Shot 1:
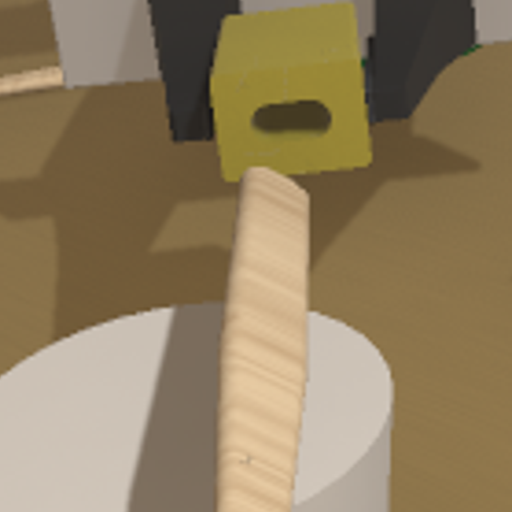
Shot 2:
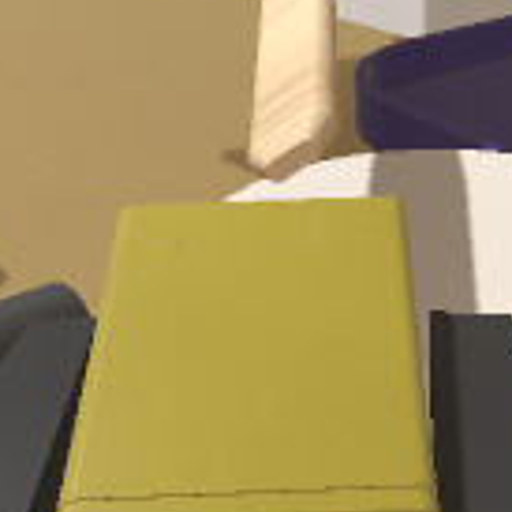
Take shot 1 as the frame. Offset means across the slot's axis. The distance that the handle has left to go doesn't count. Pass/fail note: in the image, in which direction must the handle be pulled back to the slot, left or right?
Right

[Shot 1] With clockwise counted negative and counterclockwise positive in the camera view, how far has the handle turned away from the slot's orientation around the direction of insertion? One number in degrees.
-35°

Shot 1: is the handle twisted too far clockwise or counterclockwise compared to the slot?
clockwise

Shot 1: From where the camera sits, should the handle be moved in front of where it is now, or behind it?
in front
